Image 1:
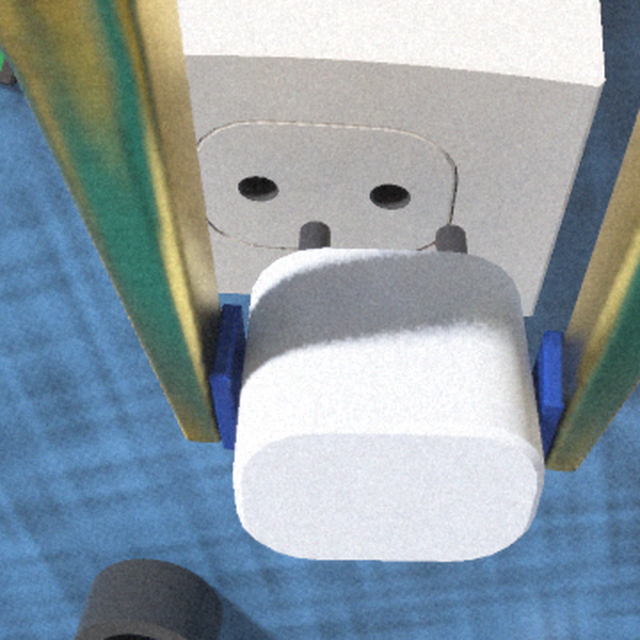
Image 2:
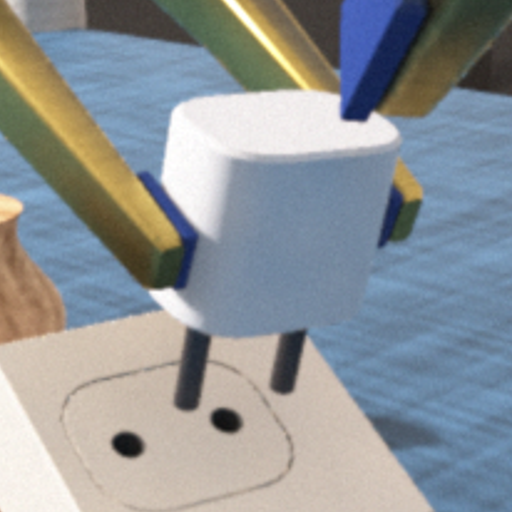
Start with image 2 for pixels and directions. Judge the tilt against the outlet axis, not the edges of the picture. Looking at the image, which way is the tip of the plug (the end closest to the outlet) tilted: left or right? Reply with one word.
right
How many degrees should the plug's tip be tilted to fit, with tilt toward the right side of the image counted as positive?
-7°
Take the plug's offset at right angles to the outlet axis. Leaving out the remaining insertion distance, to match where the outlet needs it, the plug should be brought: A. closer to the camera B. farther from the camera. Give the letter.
A
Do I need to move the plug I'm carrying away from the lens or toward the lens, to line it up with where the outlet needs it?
I need to move it toward the lens.
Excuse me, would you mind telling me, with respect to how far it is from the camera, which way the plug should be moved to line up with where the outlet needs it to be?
Nearer the camera
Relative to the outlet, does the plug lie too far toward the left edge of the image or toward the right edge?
It lies too far toward the right edge.
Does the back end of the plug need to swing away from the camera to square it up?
No
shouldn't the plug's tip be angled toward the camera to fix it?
no
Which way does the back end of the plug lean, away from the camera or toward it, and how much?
Away from the camera, 15 degrees.
